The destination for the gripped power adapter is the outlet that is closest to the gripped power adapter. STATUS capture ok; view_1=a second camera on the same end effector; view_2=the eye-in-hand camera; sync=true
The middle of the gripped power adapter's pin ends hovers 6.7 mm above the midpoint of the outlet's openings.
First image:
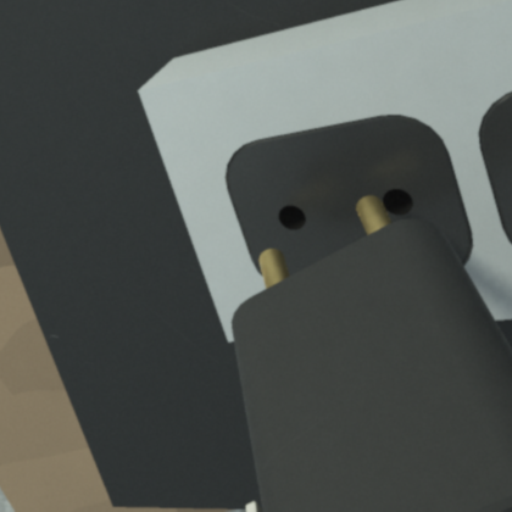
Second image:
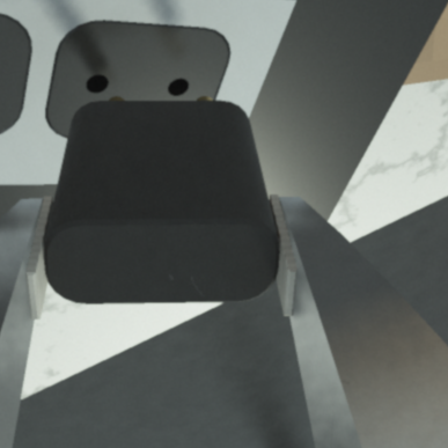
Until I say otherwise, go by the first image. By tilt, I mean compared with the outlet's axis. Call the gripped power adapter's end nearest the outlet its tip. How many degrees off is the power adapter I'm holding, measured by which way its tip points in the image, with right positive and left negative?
-23°
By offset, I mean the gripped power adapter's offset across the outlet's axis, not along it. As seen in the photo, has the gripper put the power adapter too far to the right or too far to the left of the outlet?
It has put it too far to the left.
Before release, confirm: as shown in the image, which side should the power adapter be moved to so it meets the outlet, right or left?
Right
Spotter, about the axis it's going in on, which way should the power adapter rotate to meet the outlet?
Clockwise
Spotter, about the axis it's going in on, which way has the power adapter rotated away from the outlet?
Counterclockwise
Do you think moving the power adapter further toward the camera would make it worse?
No
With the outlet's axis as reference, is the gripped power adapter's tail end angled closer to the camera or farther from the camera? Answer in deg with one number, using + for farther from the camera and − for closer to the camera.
+1
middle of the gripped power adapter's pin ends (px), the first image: x=319, y=231
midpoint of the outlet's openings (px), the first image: x=343, y=210
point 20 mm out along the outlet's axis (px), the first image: x=323, y=268
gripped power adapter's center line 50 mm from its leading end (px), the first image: x=409, y=483
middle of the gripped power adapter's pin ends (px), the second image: x=160, y=104
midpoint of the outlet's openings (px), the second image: x=138, y=85
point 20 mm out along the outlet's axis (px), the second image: x=163, y=145
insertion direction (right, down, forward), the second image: [-0.30, -0.73, 0.61]
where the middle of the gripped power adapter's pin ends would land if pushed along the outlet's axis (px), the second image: x=152, y=85
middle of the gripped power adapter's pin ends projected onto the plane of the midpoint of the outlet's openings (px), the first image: x=325, y=213
